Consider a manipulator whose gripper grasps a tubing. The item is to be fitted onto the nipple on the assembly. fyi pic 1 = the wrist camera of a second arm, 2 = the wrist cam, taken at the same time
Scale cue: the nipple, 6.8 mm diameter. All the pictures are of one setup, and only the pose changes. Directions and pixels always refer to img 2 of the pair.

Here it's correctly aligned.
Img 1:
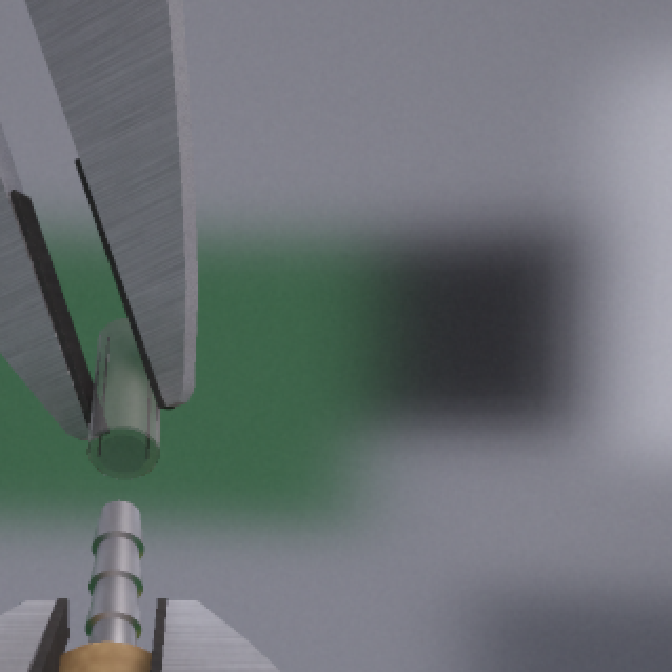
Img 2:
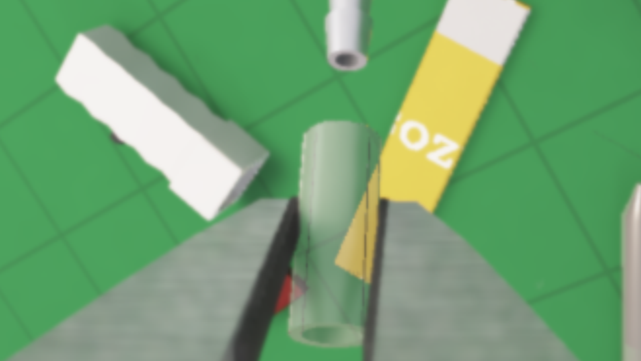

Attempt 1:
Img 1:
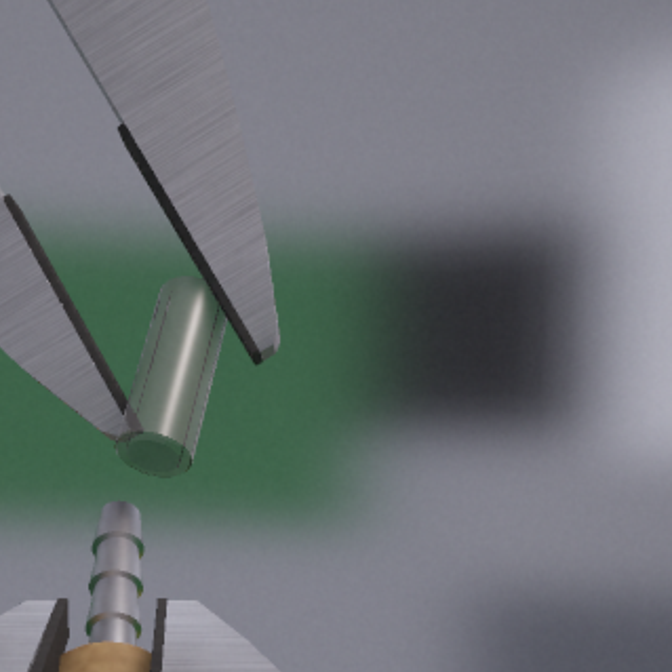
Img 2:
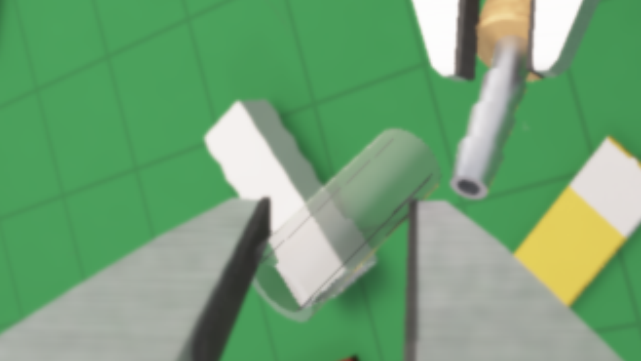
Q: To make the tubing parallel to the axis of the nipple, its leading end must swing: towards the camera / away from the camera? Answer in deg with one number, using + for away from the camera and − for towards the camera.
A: -6
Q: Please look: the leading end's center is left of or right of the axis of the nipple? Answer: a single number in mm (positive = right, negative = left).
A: -8.7
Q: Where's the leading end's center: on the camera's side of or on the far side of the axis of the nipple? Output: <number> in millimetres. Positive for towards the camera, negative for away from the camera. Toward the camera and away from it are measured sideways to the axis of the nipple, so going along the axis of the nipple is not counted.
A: 4.4
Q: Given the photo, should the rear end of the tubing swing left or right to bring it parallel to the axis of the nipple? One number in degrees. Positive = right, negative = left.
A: 19
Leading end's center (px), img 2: [410, 159]

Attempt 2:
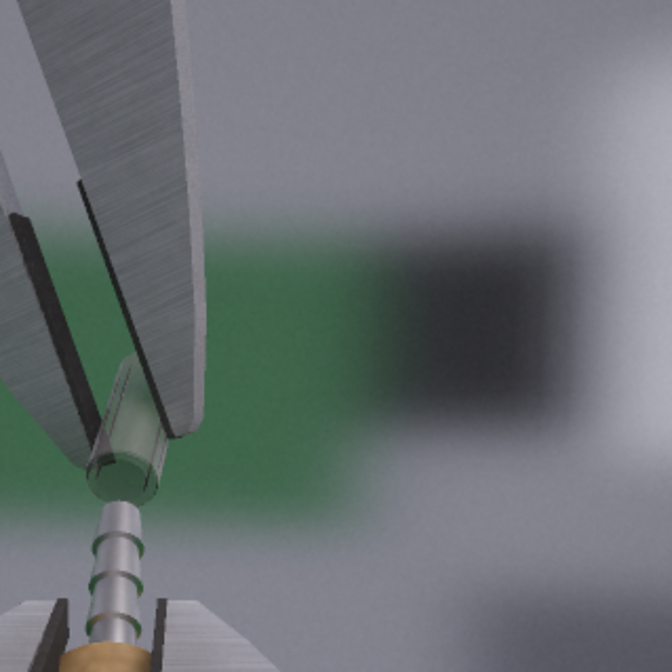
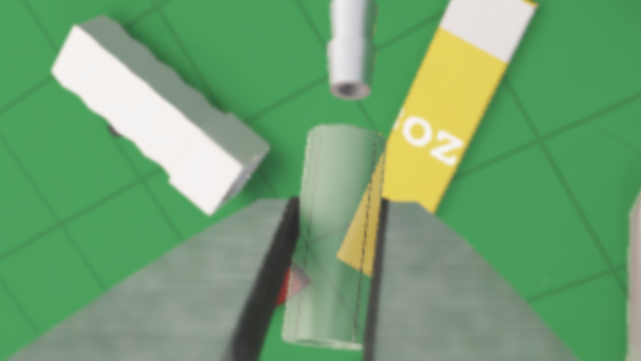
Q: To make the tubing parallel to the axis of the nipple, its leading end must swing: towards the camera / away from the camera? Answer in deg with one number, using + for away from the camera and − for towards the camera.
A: 8
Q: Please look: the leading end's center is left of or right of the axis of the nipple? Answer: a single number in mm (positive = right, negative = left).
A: 0.0
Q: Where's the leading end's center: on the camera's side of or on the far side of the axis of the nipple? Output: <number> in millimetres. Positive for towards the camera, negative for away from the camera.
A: 0.0
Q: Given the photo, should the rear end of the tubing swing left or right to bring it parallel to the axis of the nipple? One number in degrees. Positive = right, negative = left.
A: 4
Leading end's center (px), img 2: [348, 136]

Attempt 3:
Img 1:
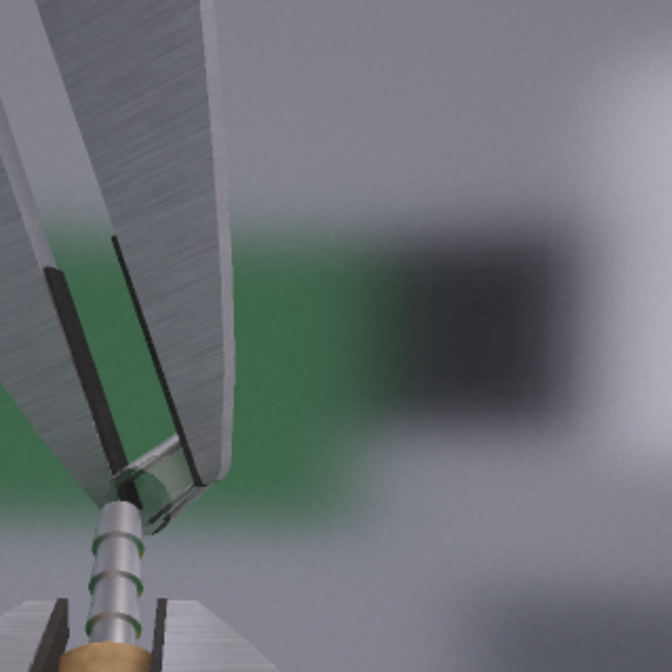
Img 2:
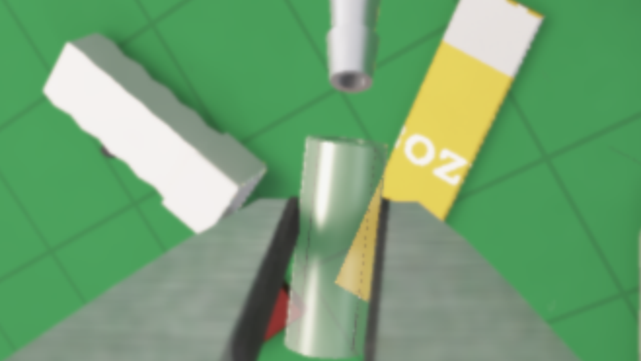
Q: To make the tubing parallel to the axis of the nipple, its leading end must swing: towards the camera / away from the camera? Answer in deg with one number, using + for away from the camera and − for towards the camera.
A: 32
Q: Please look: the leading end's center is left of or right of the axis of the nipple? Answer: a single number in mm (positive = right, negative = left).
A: 0.0
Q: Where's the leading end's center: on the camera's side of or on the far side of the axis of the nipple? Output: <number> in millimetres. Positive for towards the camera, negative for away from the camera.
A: -4.2
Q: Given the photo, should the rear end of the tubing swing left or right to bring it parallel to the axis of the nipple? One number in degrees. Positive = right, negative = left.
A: 3
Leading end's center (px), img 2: [347, 139]

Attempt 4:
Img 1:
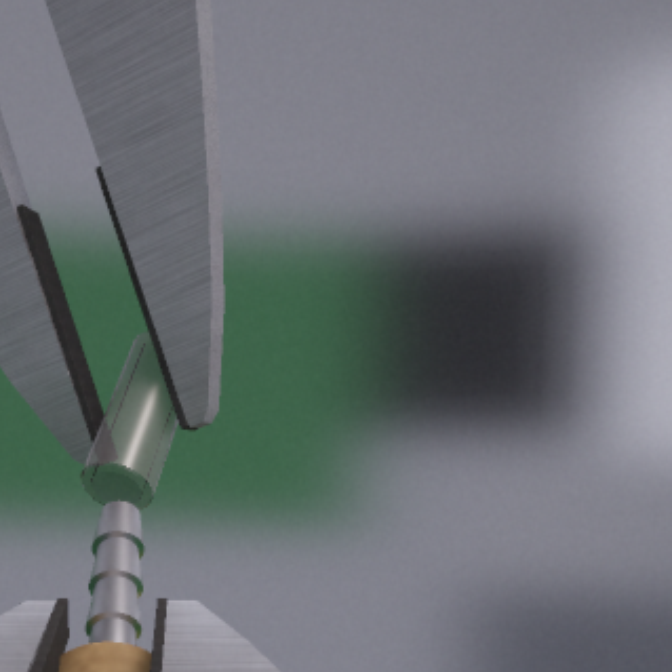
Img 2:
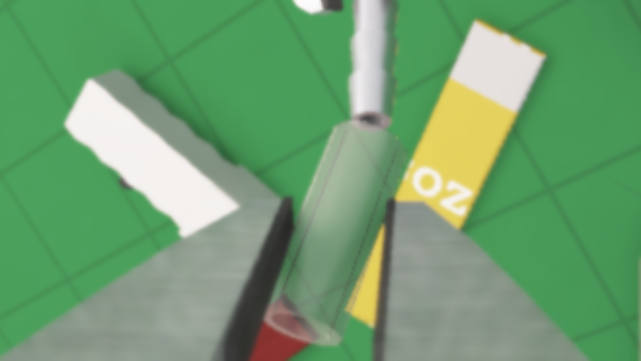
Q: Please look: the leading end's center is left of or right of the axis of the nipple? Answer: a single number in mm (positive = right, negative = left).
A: 0.0
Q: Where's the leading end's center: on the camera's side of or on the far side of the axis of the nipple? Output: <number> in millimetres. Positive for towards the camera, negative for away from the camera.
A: 1.3
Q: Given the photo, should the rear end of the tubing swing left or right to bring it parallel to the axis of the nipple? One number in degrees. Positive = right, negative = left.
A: 16
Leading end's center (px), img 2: [370, 142]
